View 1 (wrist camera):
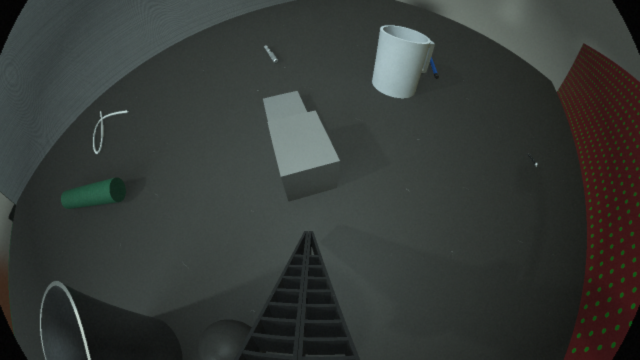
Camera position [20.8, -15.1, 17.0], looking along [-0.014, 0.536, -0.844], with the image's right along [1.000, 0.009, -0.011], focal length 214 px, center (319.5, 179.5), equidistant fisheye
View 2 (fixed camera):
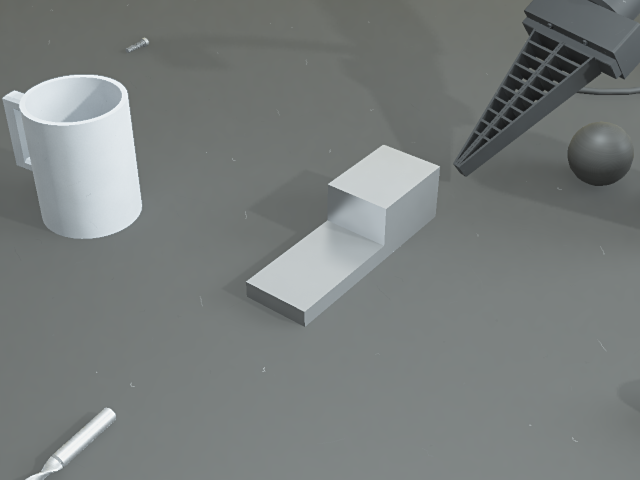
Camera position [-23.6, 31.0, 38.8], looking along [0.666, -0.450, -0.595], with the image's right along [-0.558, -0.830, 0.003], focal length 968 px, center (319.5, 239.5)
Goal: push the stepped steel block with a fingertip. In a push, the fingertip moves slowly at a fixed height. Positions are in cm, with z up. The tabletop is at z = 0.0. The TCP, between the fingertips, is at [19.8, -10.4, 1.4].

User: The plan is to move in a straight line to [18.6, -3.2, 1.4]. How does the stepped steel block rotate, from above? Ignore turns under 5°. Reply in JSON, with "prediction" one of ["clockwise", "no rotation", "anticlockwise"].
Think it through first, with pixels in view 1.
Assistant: The push goes from [309, 238] to [298, 161].
In view 1, it goes mostly up.
The center of mass is at [297, 142].
The push's line passes through the center of mass.
Pushing up, through the center of mass, slides it with almost no turn.
Answer: {"prediction": "no rotation"}
